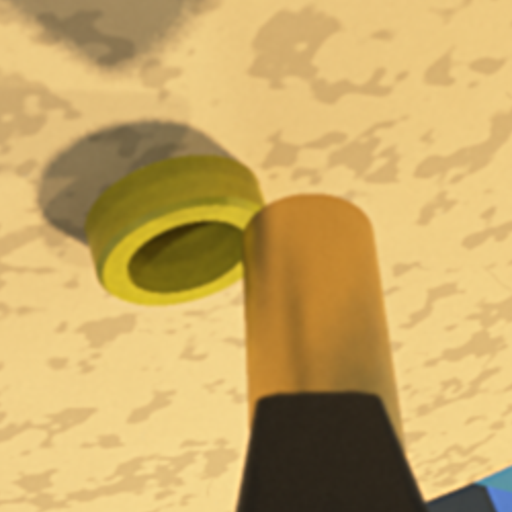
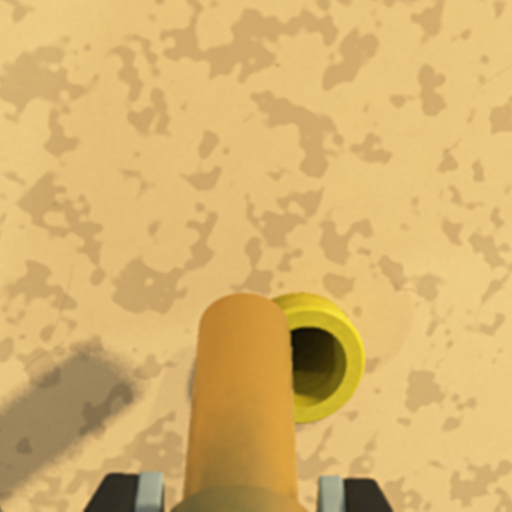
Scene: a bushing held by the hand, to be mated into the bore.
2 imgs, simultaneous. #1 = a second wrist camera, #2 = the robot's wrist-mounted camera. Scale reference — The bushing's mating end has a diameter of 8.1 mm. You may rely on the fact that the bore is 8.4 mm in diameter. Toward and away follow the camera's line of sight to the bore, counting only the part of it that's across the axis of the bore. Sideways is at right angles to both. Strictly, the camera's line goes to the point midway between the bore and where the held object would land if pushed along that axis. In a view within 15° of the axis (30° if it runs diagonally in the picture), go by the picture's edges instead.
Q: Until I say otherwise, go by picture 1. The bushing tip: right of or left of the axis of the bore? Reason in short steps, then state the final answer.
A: Leading end at (307, 240), bore at (187, 258)
Gap along the axis ≈ 4.9 mm
Pushed straight in, it lands at (283, 177)
Its miss has a component of 116.6 px right
Scale that way ≈ 15.47 px/mm
Offset = 116.6 / 15.47 = 7.5 mm
Final answer: right
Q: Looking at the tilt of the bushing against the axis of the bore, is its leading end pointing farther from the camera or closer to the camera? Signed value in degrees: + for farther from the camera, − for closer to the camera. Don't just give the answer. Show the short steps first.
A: If it were straight, the bushing would be seen about 60° from end-on
It's seen about 46° from end-on
Its rear end leans 60 - 46 = 14° closer to the camera, so its leading end points farther from the camera
Final answer: 14
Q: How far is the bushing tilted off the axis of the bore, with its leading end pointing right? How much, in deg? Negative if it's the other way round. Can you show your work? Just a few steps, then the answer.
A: Leading end at (307, 240)
10 mm back along its center line: (320, 373)
If it were straight, that would be at (364, 385)
The difference has a component of 38.5 px left
At about 18.12 px/mm, that's 38.5 / 18.12 = 2.1 mm
Its rear end leans asin(2.1 / 10) = 12° that way, so its leading end points right
Final answer: 12
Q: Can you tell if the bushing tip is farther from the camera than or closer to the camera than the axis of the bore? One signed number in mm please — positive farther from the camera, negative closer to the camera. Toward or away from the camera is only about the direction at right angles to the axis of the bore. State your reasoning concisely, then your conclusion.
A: Picture 1: leading end at (307, 240), bore at (187, 258)
Picture 2: leading end at (244, 330), bore at (304, 367)
Let g be the gap along the axis, d the offset away from picture 1's camera, and s the offset to the right in picture 1
s ≈ 7.5 mm
In picture 1 it looks 1.2 mm out along the axis: 0.85 g + 0.52 d - 0.03 s = 1.2
In picture 2 it looks -3.0 mm across the axis (right is positive): 0.96 d + 0.29 s = -3.0
Solving: g = 5.0 mm, d = -5.4 mm
Final answer: -5.4
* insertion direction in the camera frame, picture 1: [-0.26, -0.76, 0.59]
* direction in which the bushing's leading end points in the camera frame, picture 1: [0.00, -0.67, 0.75]
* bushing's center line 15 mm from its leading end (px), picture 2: (241, 457)
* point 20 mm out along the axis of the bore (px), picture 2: (370, 481)
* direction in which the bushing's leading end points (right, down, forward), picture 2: [0.01, -0.45, 0.89]
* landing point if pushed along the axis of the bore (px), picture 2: (234, 310)
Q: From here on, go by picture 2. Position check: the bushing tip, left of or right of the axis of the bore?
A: left
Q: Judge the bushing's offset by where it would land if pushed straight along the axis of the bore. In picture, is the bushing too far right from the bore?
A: No
